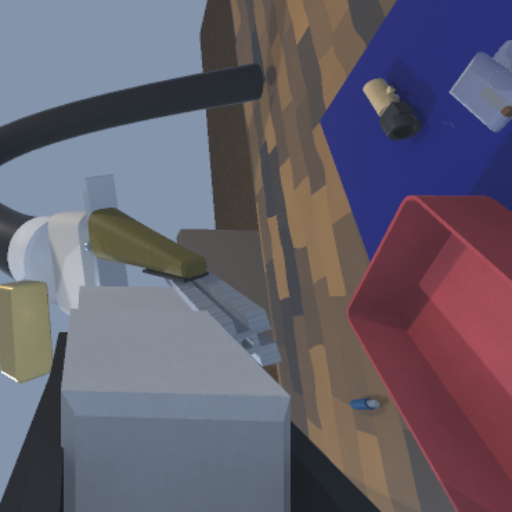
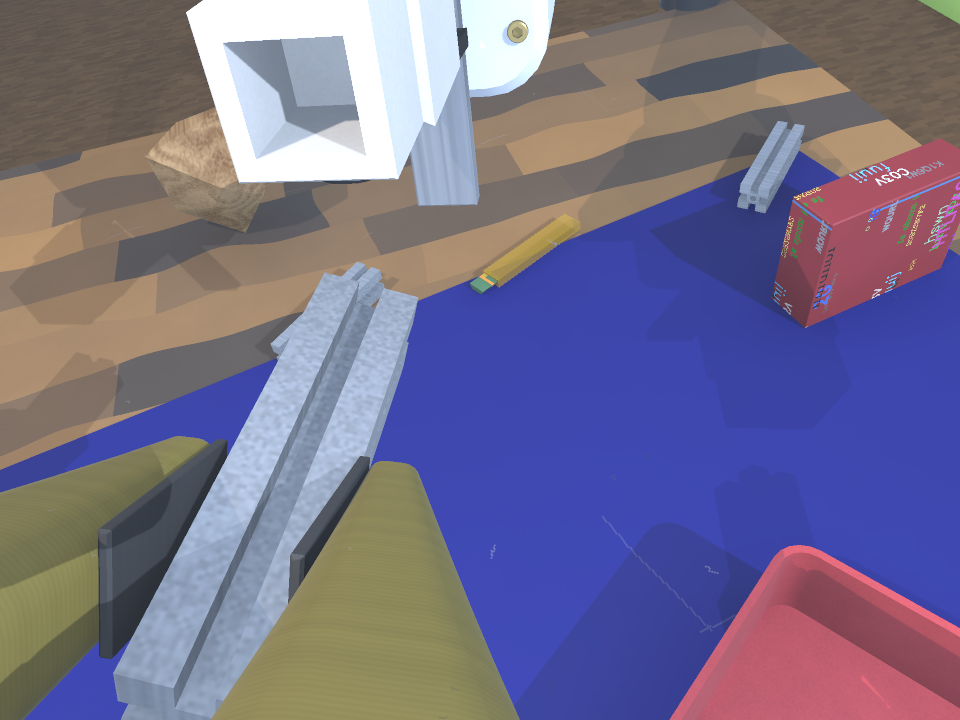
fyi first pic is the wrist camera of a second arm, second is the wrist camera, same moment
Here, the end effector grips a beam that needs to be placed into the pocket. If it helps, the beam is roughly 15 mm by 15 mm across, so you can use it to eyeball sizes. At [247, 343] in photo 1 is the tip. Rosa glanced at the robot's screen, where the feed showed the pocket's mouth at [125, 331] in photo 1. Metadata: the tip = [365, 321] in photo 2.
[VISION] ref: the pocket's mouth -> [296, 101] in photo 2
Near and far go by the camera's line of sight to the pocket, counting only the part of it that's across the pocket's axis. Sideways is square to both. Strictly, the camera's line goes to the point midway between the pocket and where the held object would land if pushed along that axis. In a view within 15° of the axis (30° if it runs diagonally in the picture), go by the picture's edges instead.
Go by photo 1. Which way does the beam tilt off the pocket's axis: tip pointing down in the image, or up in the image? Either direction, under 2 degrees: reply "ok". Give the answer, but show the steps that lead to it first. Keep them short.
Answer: Tip at [247, 343]
50 mm back along its center line: [192, 289]
If it were straight, that would be at [193, 290]
The difference has a component of 1.1 px up in the image
At about 2.36 px/mm, that's 1.1 / 2.36 = 0.5 mm
Its tail end leans asin(0.5 / 50) = 1° that way, so its tip points down in the image
Answer: ok
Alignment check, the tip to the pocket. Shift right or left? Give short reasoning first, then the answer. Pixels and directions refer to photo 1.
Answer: Tip at [247, 343], pocket at [125, 331]
Gap along the axis ≈ 5.0 mm
Pushed straight in, it lands at [256, 351]
Its miss has a component of 130.7 px right
Scale that way ≈ 3.77 px/mm
Offset = 130.7 / 3.77 = 34.7 mm
Answer: Left
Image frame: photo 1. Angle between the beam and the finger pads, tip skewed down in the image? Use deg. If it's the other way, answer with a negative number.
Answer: +1
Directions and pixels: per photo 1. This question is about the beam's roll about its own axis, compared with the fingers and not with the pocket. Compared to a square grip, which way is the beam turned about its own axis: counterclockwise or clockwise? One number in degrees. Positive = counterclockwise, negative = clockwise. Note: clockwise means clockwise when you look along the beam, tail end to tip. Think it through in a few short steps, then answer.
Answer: Across its tip, its midline runs from [221, 351] to [273, 335]
Square in the fingers, that would run from [220, 346] to [274, 340]
So it's rolled about 10° clockwise
Answer: -10
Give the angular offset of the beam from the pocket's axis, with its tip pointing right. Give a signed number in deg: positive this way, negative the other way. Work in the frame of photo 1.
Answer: 0
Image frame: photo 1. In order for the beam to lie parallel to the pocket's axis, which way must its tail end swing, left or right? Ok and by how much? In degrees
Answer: 0 degrees
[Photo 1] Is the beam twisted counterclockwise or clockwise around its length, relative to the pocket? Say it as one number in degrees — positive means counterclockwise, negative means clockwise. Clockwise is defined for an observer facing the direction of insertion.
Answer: -18
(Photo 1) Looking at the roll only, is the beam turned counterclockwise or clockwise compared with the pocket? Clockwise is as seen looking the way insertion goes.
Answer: Clockwise
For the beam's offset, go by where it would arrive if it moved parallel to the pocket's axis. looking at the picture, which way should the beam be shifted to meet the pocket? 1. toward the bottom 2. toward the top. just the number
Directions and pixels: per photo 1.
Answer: 2
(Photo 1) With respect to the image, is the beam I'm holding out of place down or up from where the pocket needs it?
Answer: down
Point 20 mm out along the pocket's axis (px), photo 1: [118, 306]
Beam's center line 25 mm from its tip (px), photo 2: [320, 430]
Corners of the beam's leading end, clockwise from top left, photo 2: [324, 272], [418, 297], [403, 367], [316, 344]
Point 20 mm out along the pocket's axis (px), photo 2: [245, 165]
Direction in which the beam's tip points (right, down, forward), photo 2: [0.14, -0.62, 0.77]
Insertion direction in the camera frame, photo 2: [0.13, -0.63, 0.77]
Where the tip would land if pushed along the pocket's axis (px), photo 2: [372, 303]
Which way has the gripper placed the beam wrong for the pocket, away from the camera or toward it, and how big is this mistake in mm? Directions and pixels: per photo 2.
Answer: Away from the camera, 25.5 mm.
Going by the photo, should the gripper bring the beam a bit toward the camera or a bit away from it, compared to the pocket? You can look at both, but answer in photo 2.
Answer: A bit toward the camera, 25.5 mm.
